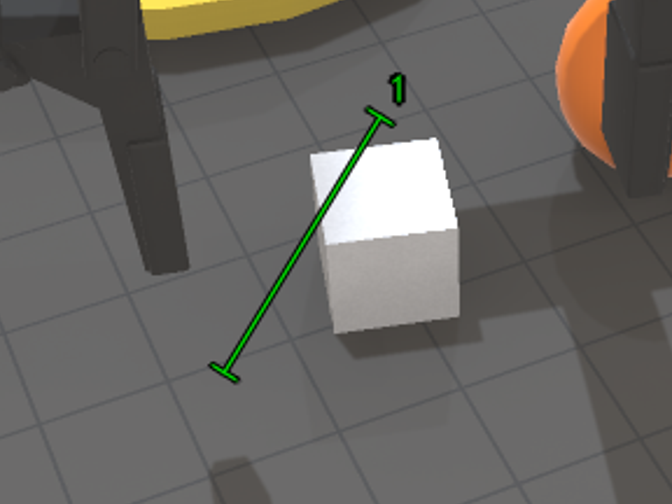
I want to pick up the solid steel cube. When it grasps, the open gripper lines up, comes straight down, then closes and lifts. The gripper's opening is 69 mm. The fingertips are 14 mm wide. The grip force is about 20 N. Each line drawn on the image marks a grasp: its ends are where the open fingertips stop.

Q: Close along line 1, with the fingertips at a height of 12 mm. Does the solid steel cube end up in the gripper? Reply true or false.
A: false
